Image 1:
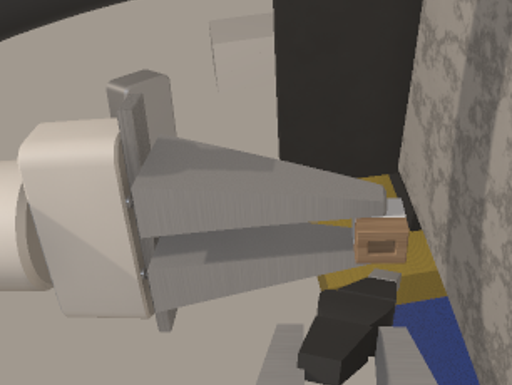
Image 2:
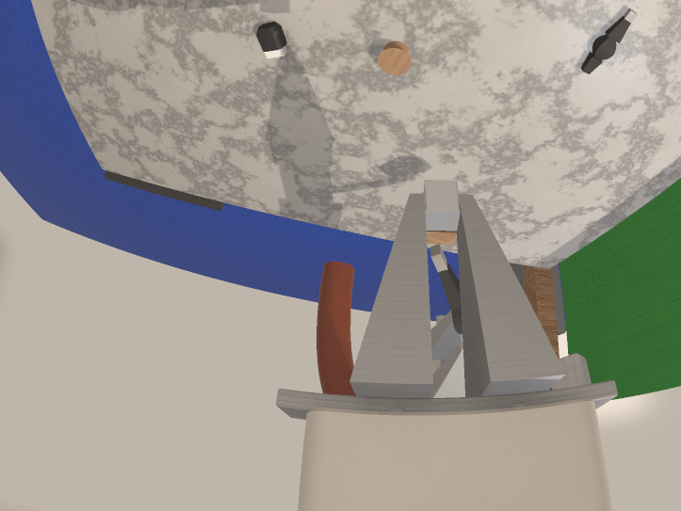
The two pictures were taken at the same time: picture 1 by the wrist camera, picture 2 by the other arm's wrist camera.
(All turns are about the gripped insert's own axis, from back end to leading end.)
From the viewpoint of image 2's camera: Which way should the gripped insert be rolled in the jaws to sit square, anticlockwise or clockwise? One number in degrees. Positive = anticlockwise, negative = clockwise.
-4

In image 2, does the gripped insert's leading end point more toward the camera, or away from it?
toward
